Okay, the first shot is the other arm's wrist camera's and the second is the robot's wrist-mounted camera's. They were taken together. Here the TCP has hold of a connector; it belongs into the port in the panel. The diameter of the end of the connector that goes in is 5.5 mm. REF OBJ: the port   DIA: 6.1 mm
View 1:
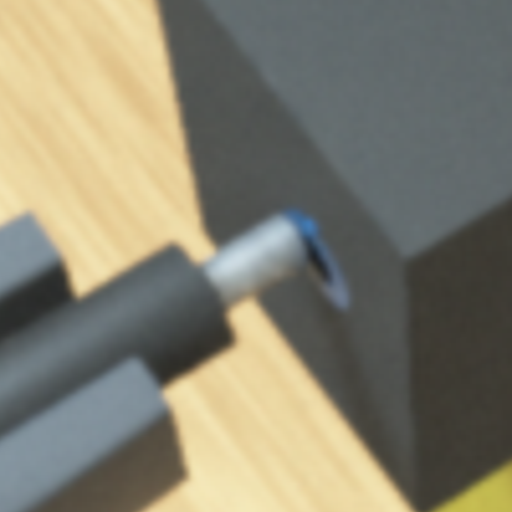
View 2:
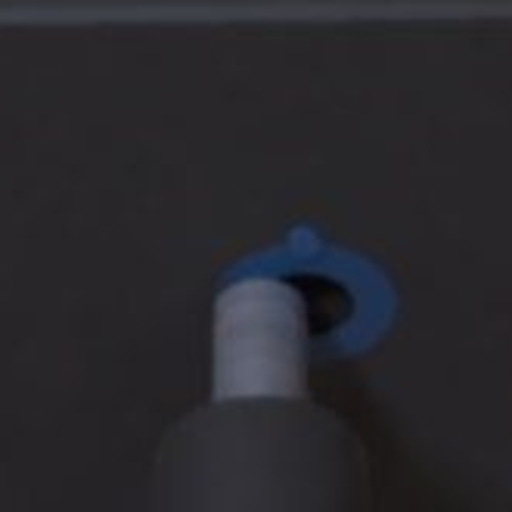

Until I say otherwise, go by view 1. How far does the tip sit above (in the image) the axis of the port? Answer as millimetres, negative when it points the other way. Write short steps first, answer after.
Tip at [299, 235], port at [317, 259]
Gap along the axis ≈ 0.1 mm
Pushed straight in, it lands at [301, 235]
Its miss has a component of 28.9 px toward the top of the picture
Scale that way ≈ 10.45 px/mm
Offset = 28.9 / 10.45 = 2.8 mm
So: 2.8

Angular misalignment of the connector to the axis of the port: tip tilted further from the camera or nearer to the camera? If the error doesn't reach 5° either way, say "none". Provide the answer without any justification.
none

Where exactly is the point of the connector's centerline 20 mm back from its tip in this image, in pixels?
[124, 341]

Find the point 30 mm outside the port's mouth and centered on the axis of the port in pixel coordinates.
[51, 420]

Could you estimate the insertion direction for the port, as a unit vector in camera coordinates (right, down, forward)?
[0.82, -0.53, 0.21]

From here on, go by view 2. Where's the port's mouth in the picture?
[305, 304]

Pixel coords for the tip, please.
[260, 299]

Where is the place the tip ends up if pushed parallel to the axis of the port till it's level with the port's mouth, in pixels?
[260, 297]

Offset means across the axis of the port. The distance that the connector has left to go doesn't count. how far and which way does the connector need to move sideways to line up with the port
2.7 mm right

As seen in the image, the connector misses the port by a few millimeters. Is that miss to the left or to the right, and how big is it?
To the left, 2.7 mm
